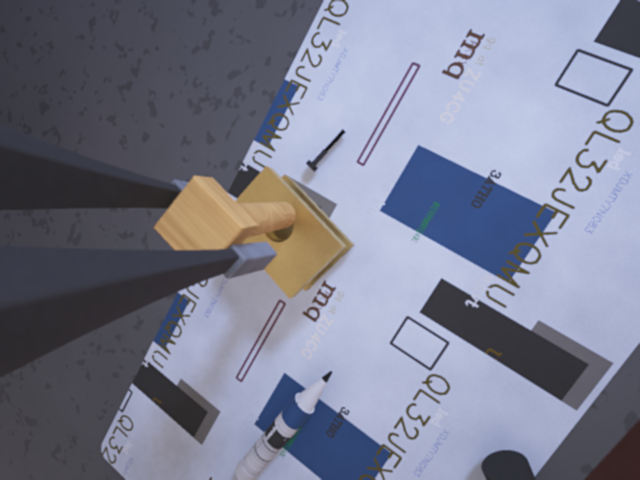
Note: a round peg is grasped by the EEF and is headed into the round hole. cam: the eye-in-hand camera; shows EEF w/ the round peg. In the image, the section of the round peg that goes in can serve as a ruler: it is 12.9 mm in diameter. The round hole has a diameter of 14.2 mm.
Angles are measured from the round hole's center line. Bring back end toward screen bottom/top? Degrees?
Toward screen top, 6°

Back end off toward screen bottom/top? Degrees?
Toward screen bottom, 6°

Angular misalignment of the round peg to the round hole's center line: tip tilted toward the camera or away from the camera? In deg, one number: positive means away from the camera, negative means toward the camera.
4

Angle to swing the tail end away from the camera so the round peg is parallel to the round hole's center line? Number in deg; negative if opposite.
4

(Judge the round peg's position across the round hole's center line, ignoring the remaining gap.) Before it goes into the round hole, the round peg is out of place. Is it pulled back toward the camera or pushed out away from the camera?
Pulled back

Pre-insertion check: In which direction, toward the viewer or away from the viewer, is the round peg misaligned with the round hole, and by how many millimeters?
Toward the viewer, 2.3 mm
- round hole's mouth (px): (278, 226)
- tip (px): (283, 214)
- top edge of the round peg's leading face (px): (284, 201)
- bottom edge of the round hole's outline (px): (276, 240)
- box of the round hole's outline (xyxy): [265, 211, 291, 240]
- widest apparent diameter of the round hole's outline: 28 px
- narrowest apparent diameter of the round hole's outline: 26 px
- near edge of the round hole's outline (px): (291, 227)
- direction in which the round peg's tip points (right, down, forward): [0.23, -0.12, 0.97]
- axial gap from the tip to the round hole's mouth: 0.9 mm
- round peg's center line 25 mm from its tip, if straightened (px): (259, 211)
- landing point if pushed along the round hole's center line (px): (283, 215)
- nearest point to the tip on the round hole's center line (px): (277, 226)
